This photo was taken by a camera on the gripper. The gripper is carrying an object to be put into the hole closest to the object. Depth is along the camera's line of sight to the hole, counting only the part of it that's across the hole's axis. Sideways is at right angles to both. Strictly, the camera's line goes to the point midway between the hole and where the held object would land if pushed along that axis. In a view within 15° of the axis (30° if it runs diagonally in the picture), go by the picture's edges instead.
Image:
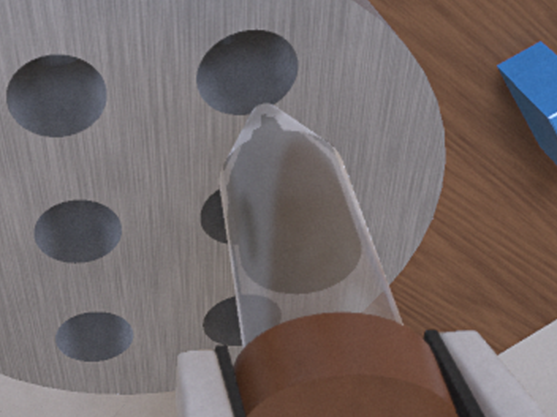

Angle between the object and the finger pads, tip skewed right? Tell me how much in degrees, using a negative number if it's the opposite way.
7

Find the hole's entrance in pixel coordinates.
[247, 74]

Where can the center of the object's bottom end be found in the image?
[264, 114]

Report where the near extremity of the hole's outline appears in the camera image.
[229, 35]

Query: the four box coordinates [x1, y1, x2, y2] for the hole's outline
[196, 29, 298, 115]

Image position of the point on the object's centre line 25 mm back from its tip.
[280, 176]

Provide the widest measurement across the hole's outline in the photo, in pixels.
104

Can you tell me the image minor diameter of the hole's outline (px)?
82

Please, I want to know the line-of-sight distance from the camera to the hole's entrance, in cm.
21.8 cm

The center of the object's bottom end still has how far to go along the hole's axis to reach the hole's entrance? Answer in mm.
19.9 mm

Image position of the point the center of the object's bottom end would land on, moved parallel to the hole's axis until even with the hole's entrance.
[246, 74]

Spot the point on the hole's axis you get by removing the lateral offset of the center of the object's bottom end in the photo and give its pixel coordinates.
[265, 114]

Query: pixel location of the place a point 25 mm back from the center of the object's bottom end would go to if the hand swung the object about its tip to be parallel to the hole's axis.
[292, 176]
